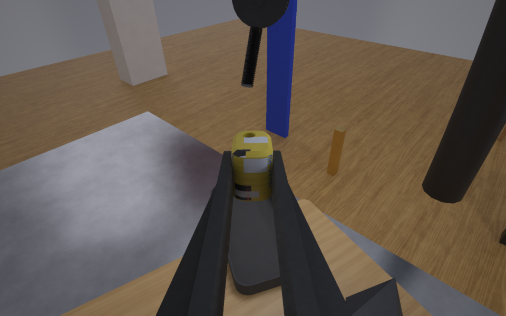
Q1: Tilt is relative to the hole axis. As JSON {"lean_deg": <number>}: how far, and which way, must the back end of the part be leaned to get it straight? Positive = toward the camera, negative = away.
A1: {"lean_deg": 26}
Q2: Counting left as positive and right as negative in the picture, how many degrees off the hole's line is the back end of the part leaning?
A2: -10°
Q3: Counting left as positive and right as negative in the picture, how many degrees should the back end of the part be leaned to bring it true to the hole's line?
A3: 10°
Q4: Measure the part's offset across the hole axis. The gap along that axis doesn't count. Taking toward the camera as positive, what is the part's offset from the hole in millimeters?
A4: 3.5 mm
